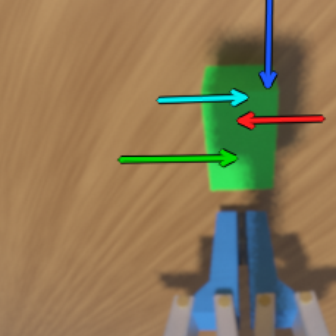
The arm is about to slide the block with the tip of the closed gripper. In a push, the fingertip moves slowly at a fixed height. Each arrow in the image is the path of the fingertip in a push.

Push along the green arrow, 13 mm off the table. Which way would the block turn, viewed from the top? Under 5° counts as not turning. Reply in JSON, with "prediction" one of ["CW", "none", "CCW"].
{"prediction": "CCW"}

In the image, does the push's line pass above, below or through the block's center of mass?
Below it

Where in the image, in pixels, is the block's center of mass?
[240, 129]

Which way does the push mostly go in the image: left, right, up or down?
right

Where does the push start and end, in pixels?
From [121, 159] to [234, 158]
